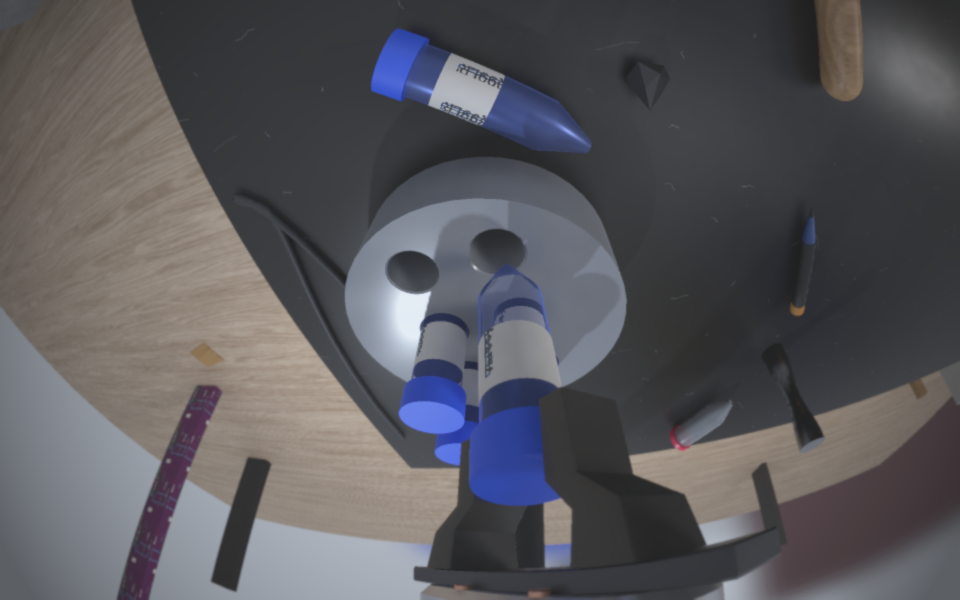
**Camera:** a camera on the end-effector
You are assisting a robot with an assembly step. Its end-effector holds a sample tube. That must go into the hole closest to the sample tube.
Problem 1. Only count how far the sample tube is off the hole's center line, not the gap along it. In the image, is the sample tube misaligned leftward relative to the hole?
No

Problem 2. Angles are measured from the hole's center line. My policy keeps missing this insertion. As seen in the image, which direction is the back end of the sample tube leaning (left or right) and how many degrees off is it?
Right, 4 degrees

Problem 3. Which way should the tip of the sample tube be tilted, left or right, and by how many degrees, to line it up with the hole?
Right, 4 degrees

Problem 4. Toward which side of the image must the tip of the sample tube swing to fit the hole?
Right

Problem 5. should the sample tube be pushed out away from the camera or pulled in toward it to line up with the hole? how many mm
pulled in toward the camera, 2.6 mm

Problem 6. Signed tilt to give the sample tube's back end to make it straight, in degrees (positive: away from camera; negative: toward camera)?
+6°
